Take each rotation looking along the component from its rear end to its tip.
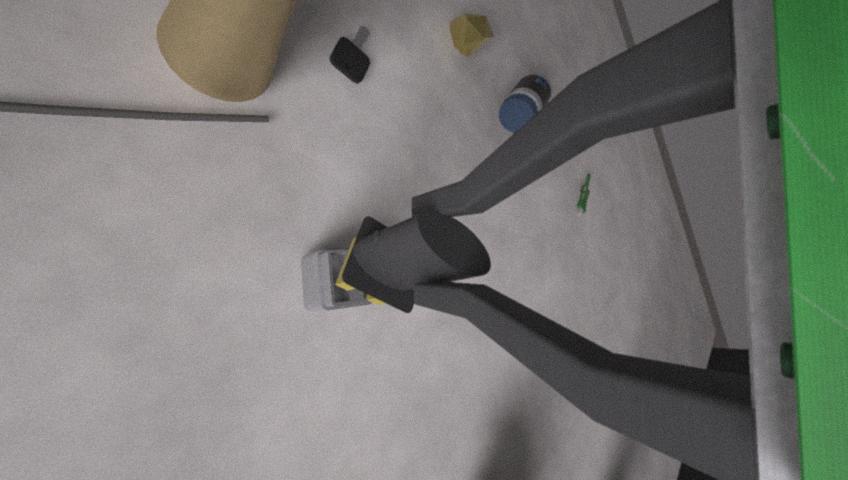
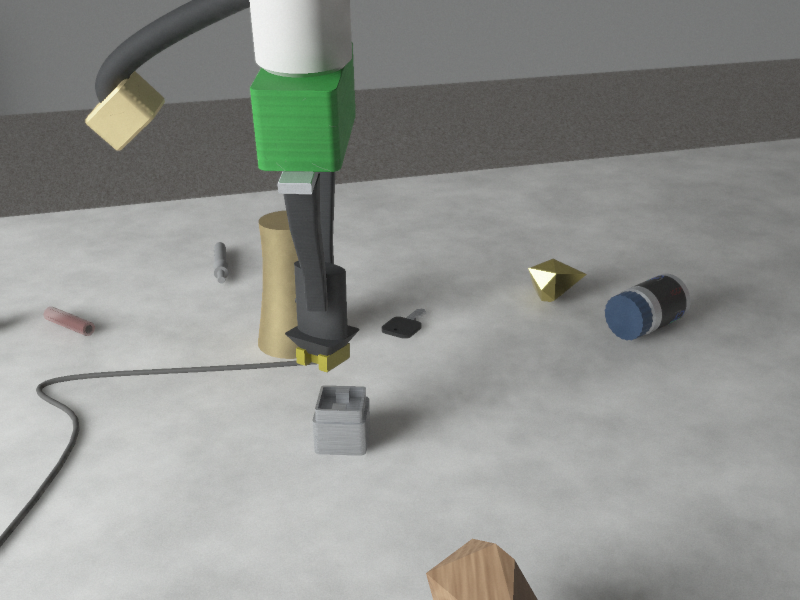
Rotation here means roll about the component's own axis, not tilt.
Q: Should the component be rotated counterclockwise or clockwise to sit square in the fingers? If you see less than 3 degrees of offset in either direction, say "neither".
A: Counterclockwise

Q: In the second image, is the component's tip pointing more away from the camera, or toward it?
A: Away

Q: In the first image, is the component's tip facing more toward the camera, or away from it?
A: Away
